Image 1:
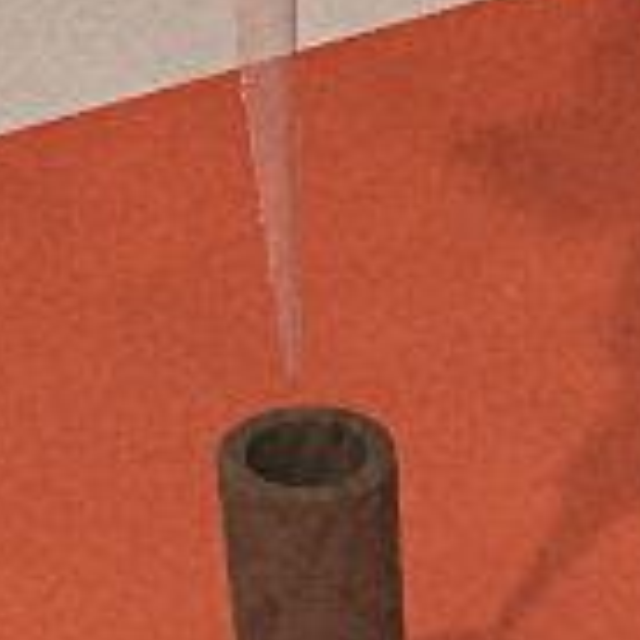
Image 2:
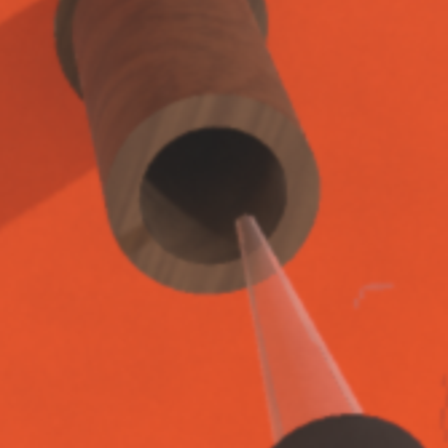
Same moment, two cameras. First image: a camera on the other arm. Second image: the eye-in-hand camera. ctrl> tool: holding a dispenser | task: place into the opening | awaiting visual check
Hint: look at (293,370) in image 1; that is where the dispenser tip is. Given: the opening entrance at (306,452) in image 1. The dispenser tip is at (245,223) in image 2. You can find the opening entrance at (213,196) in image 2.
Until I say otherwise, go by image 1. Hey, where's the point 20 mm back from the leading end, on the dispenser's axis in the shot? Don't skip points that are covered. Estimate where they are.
(278,186)
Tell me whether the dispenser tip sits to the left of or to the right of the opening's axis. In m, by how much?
left, 0.0007 m
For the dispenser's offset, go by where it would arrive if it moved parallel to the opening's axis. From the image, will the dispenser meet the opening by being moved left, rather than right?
No
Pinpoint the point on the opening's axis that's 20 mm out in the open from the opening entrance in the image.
(293,279)
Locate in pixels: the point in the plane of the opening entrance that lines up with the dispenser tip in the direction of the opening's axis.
(300,463)
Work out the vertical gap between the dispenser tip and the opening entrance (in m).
0.0110 m
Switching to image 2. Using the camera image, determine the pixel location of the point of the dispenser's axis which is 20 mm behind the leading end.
(277,311)
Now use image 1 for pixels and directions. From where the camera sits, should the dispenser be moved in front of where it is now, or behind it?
behind
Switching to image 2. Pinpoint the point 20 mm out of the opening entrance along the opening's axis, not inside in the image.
(238,277)
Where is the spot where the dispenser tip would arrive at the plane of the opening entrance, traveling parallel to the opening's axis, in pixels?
(231,181)
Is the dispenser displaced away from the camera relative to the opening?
No
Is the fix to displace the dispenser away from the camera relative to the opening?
Yes
